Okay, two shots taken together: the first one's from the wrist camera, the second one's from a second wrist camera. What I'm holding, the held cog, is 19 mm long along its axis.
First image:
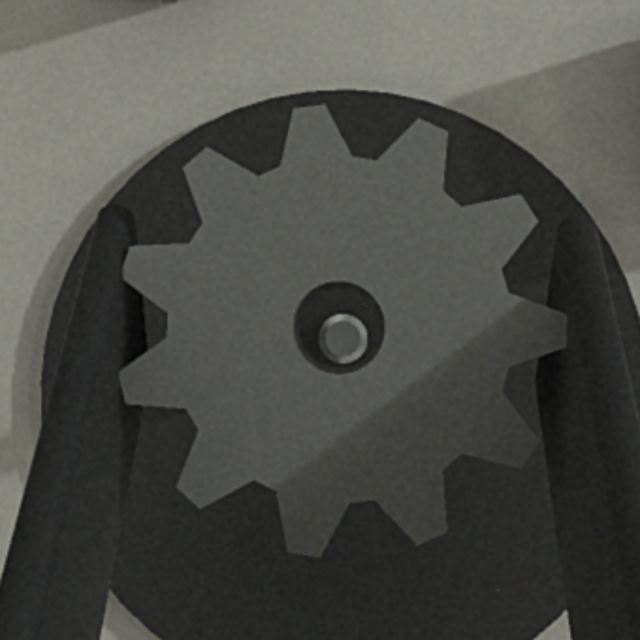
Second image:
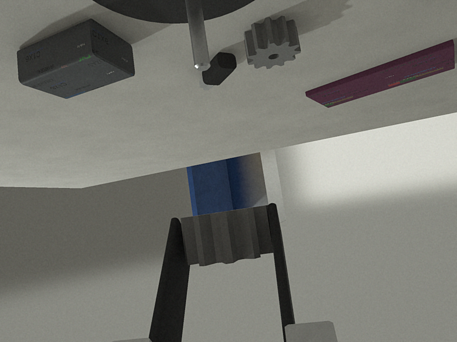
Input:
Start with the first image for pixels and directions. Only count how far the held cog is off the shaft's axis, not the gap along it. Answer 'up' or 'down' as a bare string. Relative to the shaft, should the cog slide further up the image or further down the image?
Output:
down
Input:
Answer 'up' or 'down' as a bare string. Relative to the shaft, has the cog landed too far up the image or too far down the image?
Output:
up
